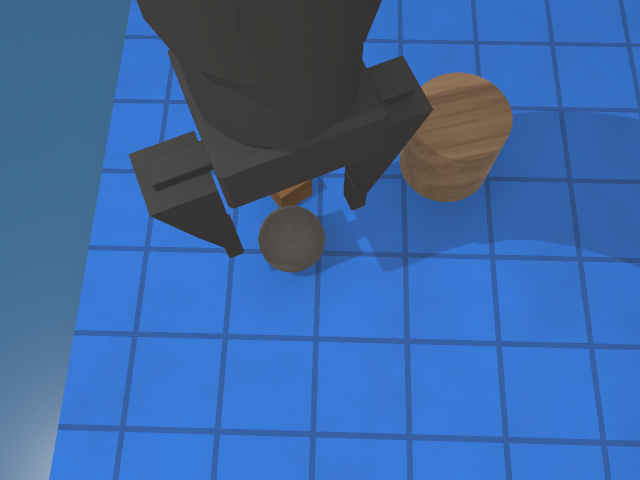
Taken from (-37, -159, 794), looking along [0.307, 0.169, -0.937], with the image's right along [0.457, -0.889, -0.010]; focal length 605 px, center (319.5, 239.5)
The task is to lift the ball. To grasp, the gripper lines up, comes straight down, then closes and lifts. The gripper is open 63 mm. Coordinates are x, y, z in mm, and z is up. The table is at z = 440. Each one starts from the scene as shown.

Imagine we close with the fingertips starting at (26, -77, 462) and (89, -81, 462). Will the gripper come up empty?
No

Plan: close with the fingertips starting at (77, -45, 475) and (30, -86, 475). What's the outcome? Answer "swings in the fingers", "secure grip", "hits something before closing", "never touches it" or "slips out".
never touches it

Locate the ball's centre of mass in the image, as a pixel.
(291, 239)

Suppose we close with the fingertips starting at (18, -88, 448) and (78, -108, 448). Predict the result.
A finger catches its edge, and pushes it aside.

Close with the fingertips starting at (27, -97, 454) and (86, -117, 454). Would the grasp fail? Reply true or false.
true

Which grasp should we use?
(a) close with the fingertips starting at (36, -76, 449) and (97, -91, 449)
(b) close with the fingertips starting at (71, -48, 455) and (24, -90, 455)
(a)
